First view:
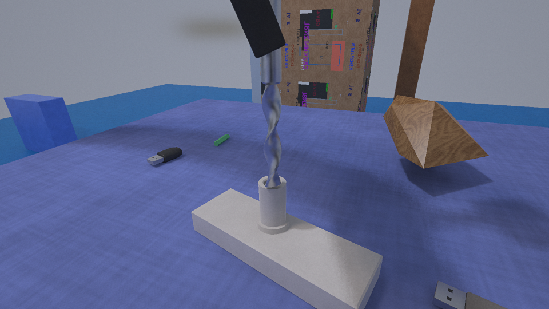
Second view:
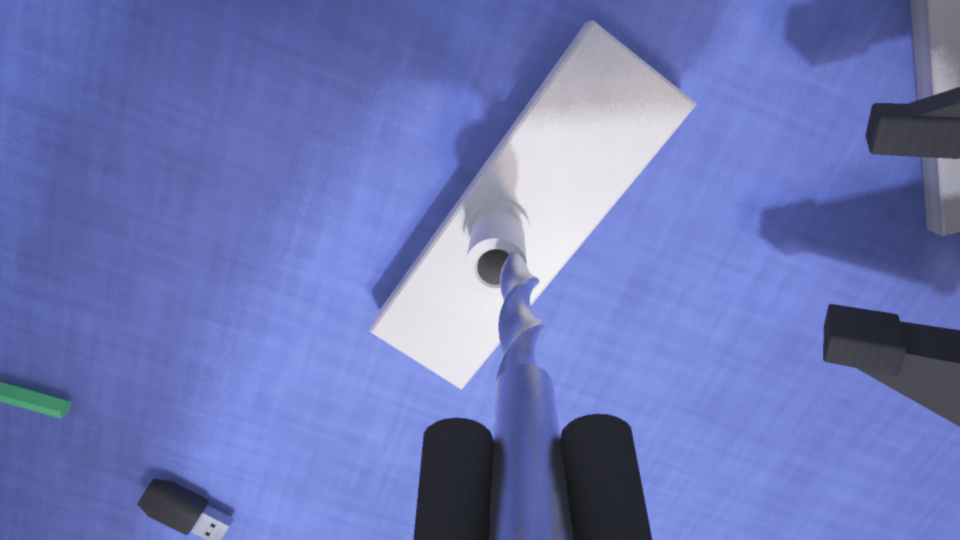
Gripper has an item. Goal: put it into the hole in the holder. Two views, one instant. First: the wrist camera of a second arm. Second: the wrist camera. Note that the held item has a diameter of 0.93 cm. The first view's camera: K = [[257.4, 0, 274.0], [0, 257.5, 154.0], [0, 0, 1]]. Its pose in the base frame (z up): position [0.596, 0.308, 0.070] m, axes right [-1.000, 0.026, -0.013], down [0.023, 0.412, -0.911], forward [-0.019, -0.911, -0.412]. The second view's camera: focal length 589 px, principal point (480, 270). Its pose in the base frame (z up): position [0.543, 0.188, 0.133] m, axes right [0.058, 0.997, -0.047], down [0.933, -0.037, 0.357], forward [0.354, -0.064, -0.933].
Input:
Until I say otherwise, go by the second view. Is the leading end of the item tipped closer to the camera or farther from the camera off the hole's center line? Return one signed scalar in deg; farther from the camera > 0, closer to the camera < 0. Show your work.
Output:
Leading end at (519, 268)
50 mm back along its center line: (523, 375)
If it were straight, that would be at (523, 375)
The difference has a component of 0.0 px farther from the camera
At about 5.25 px/mm, that's 0.0 / 5.25 = 0.0 mm
Its back end leans asin(0.0 / 50) = 0° that way
Final answer: 0

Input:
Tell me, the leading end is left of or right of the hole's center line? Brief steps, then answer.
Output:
Leading end at (519, 268), hole at (495, 268)
Gap along the axis ≈ 1.6 mm
Pushed straight in, it lands at (519, 266)
Its miss has a component of 23.2 px right
Scale that way ≈ 4.04 px/mm
Offset = 23.2 / 4.04 = 5.7 mm
Final answer: right

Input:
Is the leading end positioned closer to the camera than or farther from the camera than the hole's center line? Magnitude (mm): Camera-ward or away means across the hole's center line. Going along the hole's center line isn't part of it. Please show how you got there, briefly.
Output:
The second view: leading end at (519, 268), hole at (495, 268)
The first view: leading end at (273, 184), hole at (272, 182)
Let g be the gap along the axis, d the offset away from the second view's camera, and s the offset to the right in the second view
s ≈ 5.7 mm
In the second view it looks -0.3 mm out along the axis: 0.35 g + 0.93 d - 0.05 s = -0.3
In the first view it looks -1.5 mm out along the axis: 0.86 g + 0.02 d - 0.51 s = -1.5
Solving: g = 1.7 mm, d = -0.6 mm
Final answer: 0.6 mm closer
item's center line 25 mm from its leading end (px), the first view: (272, 141)
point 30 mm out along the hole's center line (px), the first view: (271, 131)
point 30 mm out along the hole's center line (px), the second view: (492, 321)
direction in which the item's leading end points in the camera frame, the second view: [0.05, -0.36, 0.93]
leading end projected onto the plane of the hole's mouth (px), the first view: (273, 187)

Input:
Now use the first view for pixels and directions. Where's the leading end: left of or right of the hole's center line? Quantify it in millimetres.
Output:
0.4 mm right
